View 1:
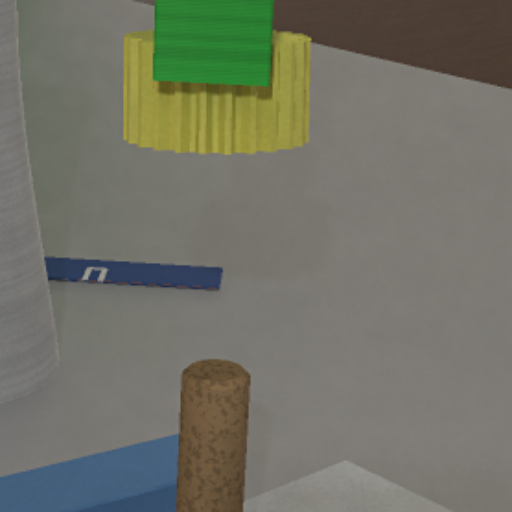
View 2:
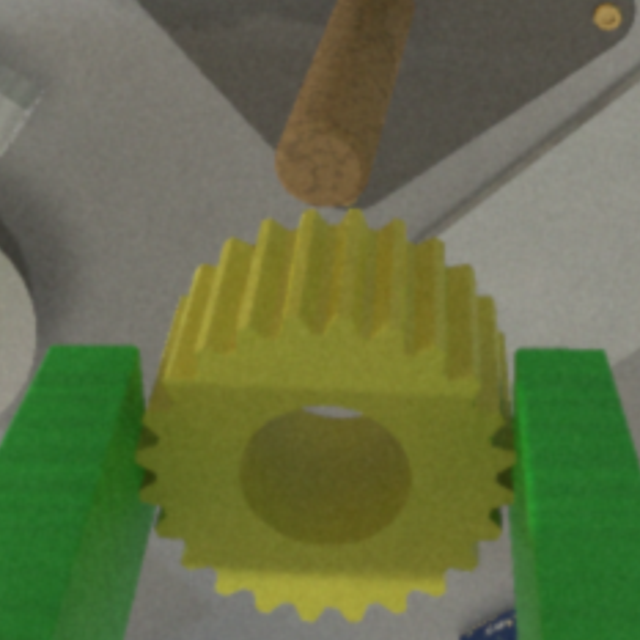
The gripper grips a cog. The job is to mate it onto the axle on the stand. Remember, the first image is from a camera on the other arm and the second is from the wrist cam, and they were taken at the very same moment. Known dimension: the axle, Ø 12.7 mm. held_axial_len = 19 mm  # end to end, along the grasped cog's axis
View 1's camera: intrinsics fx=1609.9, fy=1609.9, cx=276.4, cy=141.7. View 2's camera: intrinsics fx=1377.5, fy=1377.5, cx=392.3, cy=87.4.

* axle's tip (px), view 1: (216, 370)
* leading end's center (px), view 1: (216, 138)
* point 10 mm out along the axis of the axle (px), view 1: (218, 318)
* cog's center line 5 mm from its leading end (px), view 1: (216, 111)
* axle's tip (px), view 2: (320, 169)
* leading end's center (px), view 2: (338, 355)
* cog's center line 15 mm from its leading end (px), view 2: (328, 450)
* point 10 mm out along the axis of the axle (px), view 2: (307, 209)
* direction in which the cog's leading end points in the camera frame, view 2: [0.03, -0.40, 0.92]
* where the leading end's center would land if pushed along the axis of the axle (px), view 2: (388, 158)
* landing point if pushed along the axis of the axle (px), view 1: (206, 351)
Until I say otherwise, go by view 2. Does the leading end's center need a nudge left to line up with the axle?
yes
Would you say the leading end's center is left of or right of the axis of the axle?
right
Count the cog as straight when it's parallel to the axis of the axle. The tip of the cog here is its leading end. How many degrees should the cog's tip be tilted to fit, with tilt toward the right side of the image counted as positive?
5°
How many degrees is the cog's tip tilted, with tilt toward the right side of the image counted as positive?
-5°
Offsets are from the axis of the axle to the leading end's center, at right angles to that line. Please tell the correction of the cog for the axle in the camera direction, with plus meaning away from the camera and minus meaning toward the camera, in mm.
+4.5 mm
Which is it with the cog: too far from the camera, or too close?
Too close to the camera, 4.5 mm.
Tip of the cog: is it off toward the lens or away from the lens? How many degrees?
Away from the lens, 3°
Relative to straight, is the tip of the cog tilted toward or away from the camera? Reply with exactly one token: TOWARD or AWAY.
AWAY
